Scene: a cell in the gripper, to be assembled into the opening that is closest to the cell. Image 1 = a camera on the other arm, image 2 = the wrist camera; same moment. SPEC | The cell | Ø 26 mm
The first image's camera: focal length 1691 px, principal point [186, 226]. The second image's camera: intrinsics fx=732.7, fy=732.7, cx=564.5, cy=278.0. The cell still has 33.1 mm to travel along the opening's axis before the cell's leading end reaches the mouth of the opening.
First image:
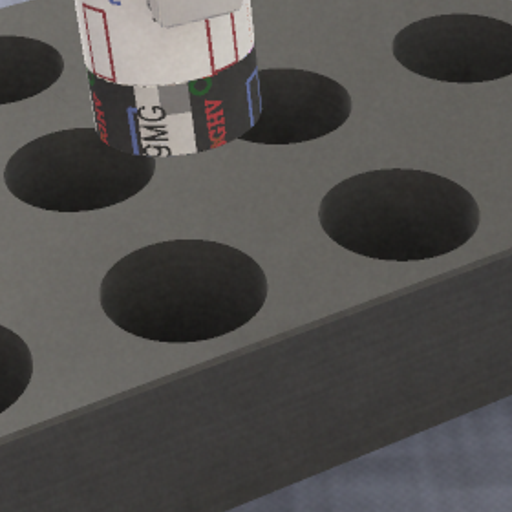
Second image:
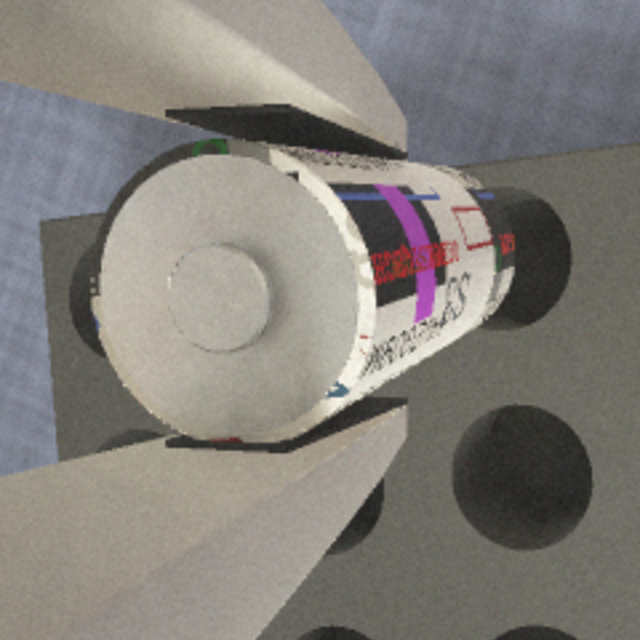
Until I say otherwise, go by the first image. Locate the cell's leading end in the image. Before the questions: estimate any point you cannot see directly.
[178, 118]
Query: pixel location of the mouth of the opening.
[183, 288]
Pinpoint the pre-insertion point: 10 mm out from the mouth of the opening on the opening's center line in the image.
[180, 240]
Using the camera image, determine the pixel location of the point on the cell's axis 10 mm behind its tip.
[170, 59]
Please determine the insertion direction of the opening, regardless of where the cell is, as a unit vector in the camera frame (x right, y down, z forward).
[0.05, 0.81, 0.58]
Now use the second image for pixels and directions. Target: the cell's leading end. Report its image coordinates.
[431, 252]
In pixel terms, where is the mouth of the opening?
[500, 258]
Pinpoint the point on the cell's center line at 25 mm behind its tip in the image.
[357, 268]
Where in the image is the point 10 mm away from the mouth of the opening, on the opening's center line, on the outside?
[485, 257]
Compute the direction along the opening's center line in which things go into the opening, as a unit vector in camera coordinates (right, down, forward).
[0.19, 0.00, 0.98]
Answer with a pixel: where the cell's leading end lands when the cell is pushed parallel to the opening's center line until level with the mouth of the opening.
[494, 258]
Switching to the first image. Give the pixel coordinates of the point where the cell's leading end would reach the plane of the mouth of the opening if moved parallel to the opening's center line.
[189, 287]
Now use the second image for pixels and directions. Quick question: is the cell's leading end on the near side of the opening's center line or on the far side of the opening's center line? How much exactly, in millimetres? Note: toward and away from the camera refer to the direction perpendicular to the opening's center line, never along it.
1.1 mm to the far side
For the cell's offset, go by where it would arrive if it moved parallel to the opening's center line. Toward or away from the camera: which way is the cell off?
Away from the camera
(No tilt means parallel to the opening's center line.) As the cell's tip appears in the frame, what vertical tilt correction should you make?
Tip tilted down
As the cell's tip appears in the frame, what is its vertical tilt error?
Tip tilted up
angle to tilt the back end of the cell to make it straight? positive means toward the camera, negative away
-2°
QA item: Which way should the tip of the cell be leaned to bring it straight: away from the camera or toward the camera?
The tip should be leaned 2° toward the camera.
